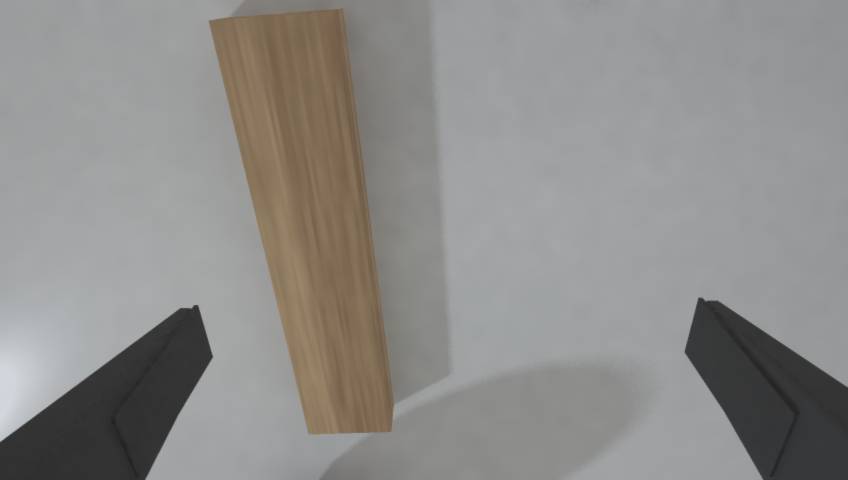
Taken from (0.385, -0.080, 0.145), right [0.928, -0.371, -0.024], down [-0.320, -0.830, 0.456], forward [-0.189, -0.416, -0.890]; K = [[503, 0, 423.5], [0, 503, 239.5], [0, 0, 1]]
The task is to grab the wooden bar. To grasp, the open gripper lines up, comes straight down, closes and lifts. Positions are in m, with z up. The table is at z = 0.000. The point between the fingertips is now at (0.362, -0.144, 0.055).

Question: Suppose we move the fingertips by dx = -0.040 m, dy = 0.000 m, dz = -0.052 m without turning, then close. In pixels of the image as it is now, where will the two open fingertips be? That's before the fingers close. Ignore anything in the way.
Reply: (169, 269) and (492, 263)

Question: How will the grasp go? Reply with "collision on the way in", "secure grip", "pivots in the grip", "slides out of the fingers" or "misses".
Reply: secure grip

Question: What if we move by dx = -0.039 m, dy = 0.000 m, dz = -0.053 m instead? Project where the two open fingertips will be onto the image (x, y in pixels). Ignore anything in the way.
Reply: (171, 267) and (494, 261)

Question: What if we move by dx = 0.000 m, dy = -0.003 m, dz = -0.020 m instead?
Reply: (244, 294) and (657, 287)

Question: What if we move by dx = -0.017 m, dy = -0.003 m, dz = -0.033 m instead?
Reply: (207, 286) and (577, 280)

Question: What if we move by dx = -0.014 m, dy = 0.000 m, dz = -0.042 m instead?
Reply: (224, 259) and (579, 252)

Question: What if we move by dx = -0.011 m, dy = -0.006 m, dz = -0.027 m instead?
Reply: (225, 299) and (609, 293)

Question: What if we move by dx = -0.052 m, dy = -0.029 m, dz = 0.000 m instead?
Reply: (100, 467) and (500, 466)
